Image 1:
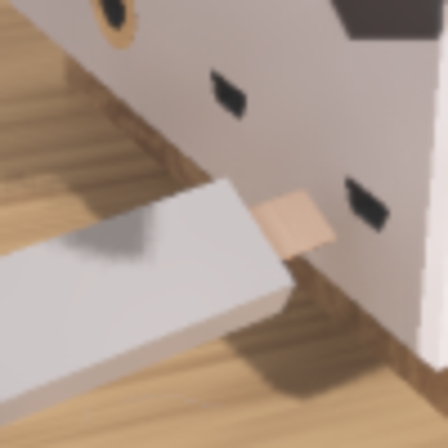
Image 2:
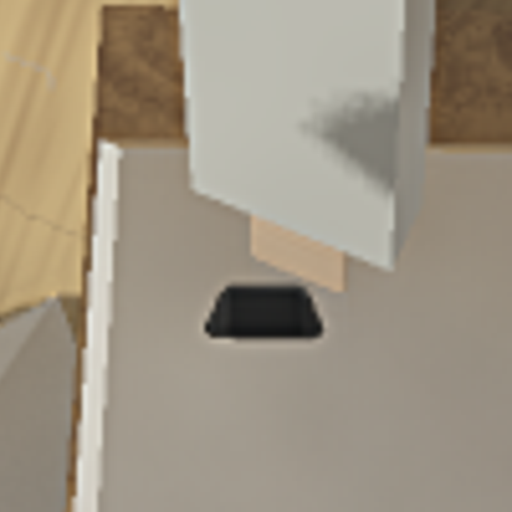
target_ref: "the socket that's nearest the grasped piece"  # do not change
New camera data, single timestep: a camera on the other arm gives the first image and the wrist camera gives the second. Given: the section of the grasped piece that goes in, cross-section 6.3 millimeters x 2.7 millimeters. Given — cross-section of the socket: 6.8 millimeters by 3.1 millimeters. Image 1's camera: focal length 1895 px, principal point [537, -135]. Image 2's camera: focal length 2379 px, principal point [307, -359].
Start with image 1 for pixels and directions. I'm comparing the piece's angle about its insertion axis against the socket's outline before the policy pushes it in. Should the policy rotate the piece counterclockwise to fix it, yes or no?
Yes.
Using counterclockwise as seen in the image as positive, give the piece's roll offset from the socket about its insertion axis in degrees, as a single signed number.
-24
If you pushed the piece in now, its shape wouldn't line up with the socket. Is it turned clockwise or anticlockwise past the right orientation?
It's turned clockwise past it.
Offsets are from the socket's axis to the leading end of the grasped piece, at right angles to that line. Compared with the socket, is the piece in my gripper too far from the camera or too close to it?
It's too far from the camera.
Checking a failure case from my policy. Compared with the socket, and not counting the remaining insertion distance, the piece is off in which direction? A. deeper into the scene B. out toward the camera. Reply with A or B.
A
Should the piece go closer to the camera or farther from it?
Closer
